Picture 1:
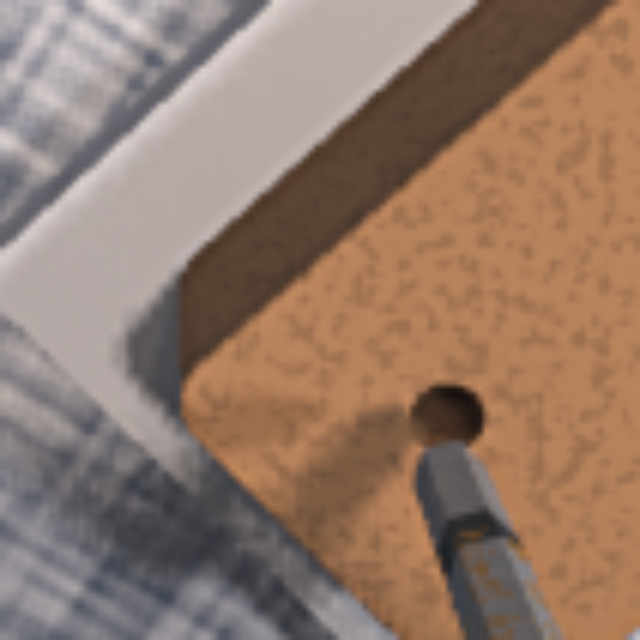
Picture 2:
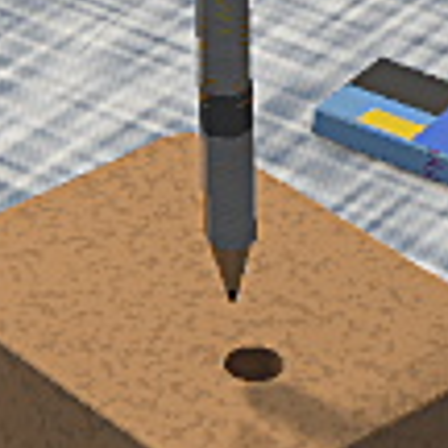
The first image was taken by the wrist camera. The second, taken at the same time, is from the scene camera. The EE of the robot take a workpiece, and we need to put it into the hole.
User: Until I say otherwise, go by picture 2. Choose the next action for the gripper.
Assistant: Tilt the workpiece's back end 3 deg to the right, pivoting on its leading end. Move the workpiece 3.2 mm to the right and 3.2 mm further from the camera. Then guide it straight in.
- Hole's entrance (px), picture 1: (447, 418)
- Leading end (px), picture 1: (433, 436)
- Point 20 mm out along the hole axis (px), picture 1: (474, 497)
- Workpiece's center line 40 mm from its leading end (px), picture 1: (500, 606)
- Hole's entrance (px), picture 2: (254, 363)
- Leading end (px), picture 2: (232, 301)
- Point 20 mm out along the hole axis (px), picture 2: (258, 241)
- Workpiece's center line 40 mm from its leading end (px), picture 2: (223, 39)
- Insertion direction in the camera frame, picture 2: [-0.04, 0.84, 0.53]
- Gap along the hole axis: 12.5 mm
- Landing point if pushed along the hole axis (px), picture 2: (230, 377)
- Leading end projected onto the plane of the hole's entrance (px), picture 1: (418, 391)
